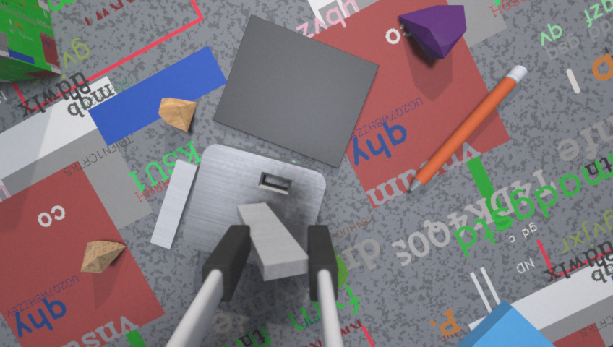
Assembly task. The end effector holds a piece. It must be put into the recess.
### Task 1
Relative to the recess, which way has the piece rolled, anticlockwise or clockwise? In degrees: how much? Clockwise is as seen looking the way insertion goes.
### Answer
Anticlockwise, 16°

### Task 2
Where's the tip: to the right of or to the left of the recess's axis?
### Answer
Left

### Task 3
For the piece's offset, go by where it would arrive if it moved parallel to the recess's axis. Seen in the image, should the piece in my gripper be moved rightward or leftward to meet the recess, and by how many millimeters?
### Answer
Rightward, 12 mm

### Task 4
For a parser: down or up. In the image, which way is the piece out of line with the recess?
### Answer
down

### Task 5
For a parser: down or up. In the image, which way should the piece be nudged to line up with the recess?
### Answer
up

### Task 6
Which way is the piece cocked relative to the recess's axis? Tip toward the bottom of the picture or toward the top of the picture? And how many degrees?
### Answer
Up, 6°

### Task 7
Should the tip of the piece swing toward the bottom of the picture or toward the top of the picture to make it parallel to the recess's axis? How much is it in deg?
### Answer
Down, 6°

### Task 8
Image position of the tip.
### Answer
[251, 208]

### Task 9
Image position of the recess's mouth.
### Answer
[275, 183]

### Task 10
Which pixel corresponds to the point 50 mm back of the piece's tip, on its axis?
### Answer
[271, 243]

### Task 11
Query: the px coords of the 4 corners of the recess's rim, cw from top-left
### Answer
[263, 174], [289, 181], [286, 191], [260, 184]

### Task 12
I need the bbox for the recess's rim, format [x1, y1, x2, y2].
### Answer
[260, 174, 289, 191]

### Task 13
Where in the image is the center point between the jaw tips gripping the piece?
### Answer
[279, 238]

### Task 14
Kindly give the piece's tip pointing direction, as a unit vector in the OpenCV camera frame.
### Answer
[-0.35, -0.17, 0.92]

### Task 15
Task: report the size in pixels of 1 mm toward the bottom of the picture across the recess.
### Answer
1.4

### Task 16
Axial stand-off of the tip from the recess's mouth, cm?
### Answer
Hard to tell from nearly end-on: roughly 1.9 to 4 cm. A side view would help.

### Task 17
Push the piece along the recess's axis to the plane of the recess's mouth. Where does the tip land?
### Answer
[258, 200]

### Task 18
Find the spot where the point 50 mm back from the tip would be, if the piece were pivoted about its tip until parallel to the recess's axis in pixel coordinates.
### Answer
[229, 233]

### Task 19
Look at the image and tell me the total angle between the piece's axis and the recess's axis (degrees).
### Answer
21°
